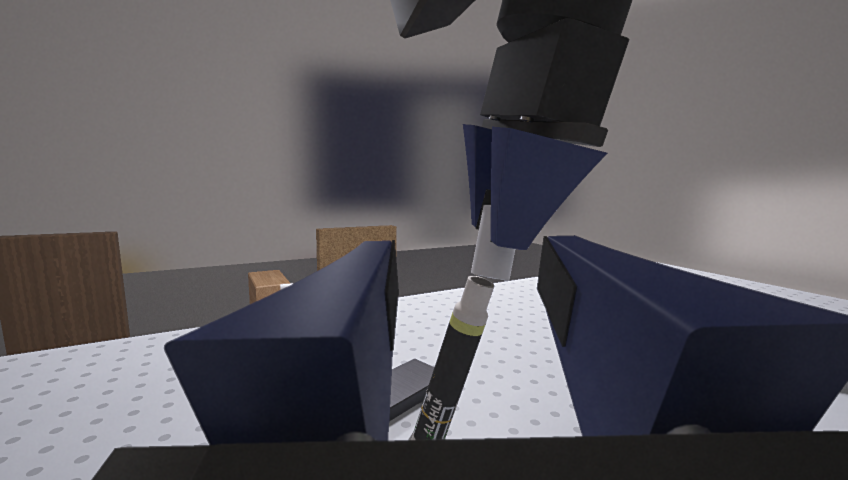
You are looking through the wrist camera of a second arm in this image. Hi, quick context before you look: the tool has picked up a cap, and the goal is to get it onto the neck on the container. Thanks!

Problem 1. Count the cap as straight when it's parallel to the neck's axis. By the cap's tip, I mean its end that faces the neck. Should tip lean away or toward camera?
away
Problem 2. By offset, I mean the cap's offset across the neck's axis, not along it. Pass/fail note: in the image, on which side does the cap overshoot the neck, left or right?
Right
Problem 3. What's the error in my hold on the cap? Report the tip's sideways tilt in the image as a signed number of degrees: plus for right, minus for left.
8°
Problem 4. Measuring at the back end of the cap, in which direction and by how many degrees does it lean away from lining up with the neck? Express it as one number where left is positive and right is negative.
+8°
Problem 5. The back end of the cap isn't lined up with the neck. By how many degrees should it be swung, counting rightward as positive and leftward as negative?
+8°
